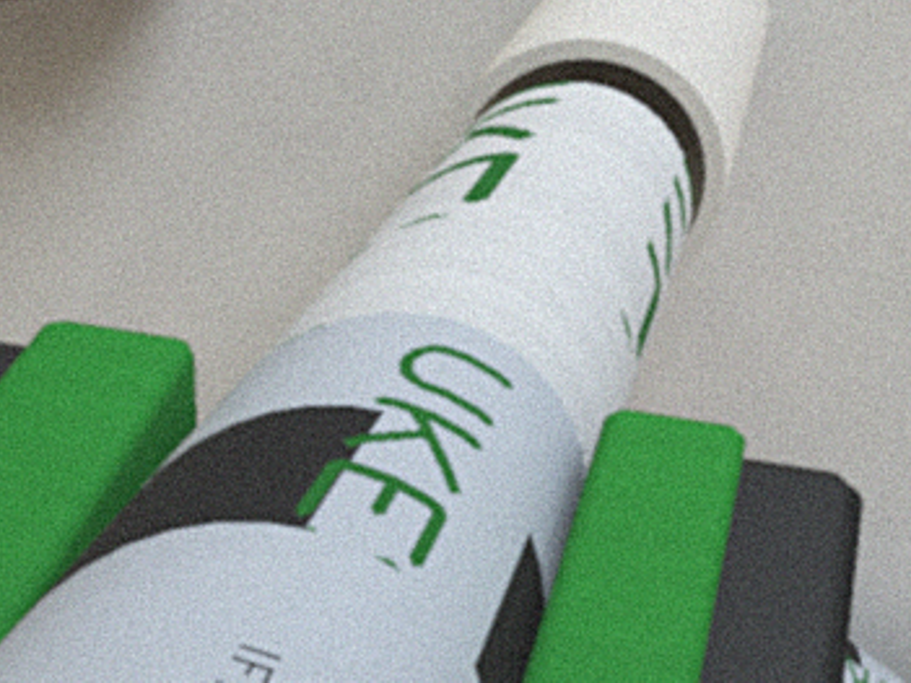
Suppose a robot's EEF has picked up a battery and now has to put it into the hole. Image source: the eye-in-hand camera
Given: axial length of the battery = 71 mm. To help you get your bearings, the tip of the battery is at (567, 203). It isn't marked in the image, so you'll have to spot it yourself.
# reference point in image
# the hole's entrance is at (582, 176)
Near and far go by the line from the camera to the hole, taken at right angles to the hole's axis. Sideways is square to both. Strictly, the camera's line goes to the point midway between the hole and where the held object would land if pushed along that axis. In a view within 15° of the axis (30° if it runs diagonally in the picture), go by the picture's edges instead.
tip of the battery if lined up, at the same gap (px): (568, 204)
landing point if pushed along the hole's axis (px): (581, 175)
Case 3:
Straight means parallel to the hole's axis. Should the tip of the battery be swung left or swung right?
It should be swung left.
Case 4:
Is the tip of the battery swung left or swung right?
It's swung right.
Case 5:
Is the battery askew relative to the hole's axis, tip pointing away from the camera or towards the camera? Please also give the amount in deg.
away, 3.4 degrees
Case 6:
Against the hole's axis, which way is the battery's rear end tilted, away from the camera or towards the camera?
towards
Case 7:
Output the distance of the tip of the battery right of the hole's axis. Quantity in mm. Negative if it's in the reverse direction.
-0.1
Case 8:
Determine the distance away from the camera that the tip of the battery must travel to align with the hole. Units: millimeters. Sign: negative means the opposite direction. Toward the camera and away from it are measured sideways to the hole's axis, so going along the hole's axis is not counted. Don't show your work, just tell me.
0.0
